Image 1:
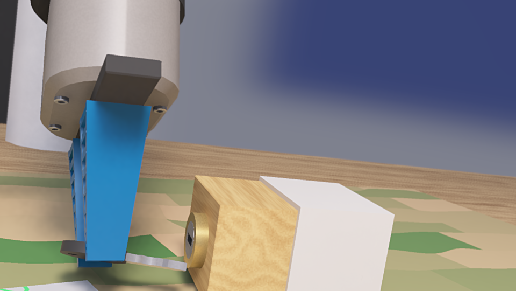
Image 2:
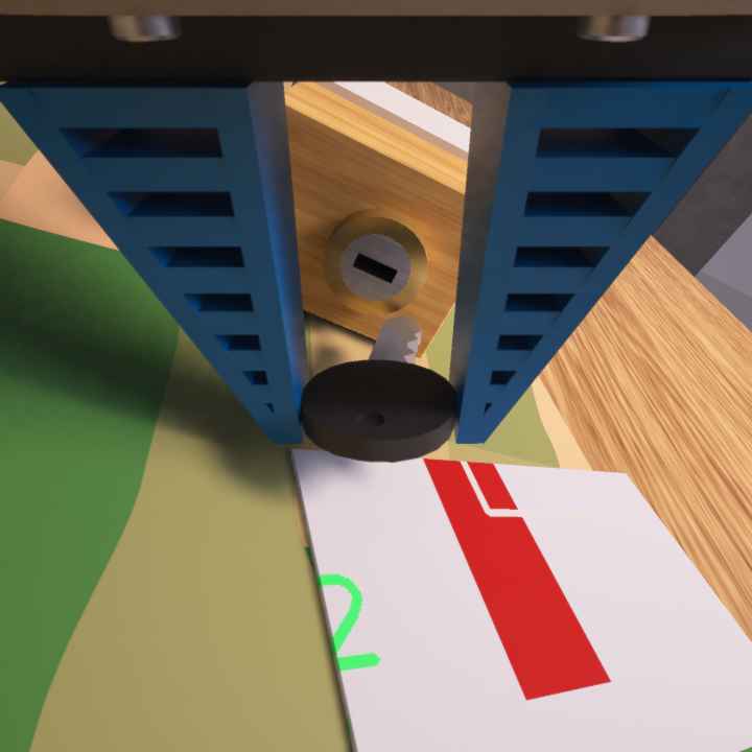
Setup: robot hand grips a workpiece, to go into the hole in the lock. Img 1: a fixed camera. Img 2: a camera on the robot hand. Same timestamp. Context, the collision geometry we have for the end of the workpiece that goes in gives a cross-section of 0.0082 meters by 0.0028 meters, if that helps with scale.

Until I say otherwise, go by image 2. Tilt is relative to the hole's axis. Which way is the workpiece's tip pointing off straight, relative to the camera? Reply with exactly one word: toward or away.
away
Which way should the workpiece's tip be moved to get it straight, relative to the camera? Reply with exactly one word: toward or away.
toward
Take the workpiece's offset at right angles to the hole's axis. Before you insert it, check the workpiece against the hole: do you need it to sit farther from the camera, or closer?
Closer
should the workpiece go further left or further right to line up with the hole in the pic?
further left
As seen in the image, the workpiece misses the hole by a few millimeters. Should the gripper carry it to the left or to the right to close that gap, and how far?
To the left, 7 mm
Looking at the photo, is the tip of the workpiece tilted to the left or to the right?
To the right.
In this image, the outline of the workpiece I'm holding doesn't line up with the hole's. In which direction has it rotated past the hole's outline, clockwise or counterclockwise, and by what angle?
Counterclockwise, 24.8°.
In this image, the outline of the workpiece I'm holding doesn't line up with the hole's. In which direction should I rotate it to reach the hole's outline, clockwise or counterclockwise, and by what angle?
Clockwise, 24.8°.
